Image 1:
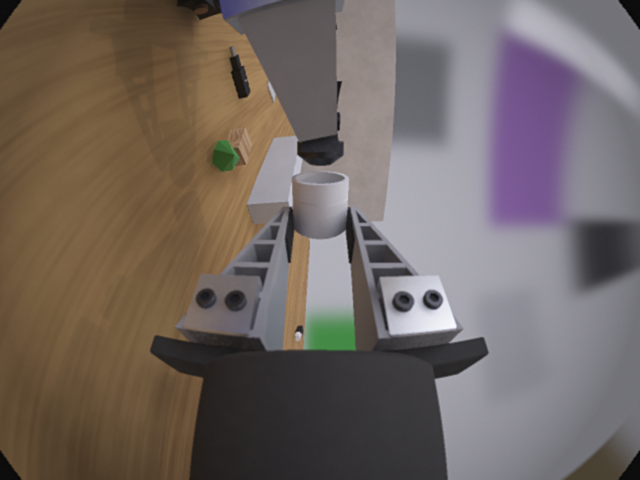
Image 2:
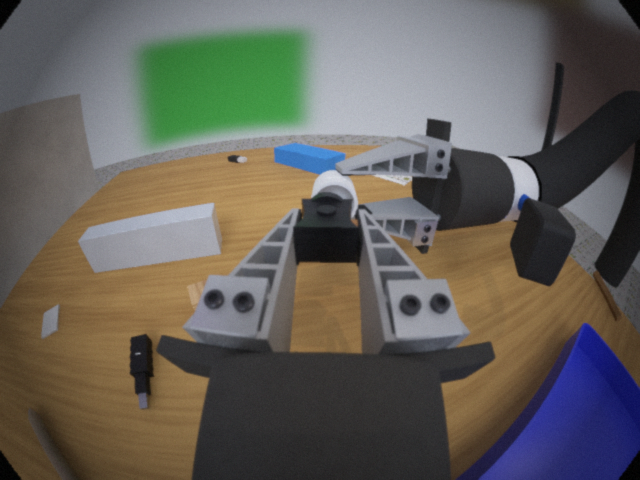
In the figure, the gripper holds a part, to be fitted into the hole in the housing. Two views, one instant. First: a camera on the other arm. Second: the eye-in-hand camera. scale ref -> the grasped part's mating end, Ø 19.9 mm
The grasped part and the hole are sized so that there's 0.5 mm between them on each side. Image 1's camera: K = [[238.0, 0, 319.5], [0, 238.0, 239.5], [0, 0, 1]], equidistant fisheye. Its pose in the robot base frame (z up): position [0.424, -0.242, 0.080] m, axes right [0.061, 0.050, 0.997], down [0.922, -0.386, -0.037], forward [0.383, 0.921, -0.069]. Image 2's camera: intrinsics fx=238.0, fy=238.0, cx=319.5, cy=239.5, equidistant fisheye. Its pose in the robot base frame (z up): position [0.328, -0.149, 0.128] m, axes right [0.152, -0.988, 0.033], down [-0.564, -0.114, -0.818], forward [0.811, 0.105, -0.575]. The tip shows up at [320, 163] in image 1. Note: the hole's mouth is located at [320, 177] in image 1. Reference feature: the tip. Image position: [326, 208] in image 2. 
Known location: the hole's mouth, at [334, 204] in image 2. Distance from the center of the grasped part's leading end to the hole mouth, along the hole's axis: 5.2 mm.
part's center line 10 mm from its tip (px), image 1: [320, 141]
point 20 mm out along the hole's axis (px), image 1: [320, 130]
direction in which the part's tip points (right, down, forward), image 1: [-0.01, 0.87, 0.49]
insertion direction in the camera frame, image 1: [-0.01, 0.87, 0.49]
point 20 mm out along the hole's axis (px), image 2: [334, 221]
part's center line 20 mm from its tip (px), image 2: [326, 227]
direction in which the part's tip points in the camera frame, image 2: [0.04, -0.51, 0.86]
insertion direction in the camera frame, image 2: [0.04, -0.51, 0.86]
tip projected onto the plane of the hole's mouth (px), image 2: [327, 204]
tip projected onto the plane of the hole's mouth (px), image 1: [320, 175]

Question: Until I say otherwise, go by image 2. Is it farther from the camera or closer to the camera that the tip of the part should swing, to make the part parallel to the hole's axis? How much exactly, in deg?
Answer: 0.1° closer

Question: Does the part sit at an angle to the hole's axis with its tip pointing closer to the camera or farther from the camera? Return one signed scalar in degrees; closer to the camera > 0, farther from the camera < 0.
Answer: -0.1

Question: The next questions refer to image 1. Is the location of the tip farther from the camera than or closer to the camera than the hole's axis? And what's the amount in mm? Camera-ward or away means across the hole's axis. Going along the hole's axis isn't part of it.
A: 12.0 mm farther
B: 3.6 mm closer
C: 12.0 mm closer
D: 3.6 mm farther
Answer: D
